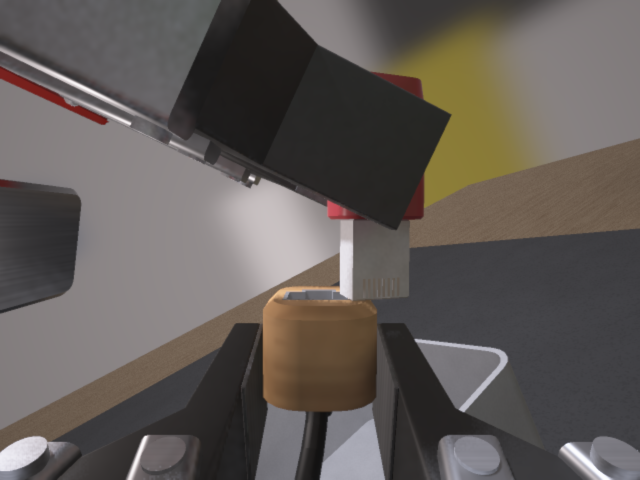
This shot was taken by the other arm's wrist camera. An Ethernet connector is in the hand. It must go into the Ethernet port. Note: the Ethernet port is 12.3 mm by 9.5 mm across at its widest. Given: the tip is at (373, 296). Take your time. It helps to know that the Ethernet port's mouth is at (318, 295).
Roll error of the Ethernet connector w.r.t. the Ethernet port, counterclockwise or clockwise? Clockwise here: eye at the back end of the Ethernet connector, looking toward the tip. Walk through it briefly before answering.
Across its tip, its midline runs from (345, 297) to (400, 294)
Matched to the Ethernet port, that would run from (343, 296) to (403, 296)
So it's rolled about 17° counterclockwise
Final answer: Counterclockwise

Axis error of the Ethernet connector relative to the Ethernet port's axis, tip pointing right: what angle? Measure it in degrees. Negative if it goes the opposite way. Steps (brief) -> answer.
Tip at (373, 296)
10 mm back along its center line: (374, 245)
If it were straight, that would be at (373, 245)
The difference has a component of 0.2 px right
At about 5.19 px/mm, that's 0.2 / 5.19 = 0.0 mm
Its back end leans asin(0.0 / 10) = 0° that way
Final answer: 0

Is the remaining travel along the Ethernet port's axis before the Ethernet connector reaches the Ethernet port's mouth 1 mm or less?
Yes

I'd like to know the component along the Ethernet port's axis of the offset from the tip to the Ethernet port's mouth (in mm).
0.2 mm

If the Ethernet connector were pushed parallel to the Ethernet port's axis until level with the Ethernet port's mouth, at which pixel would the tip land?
(373, 297)
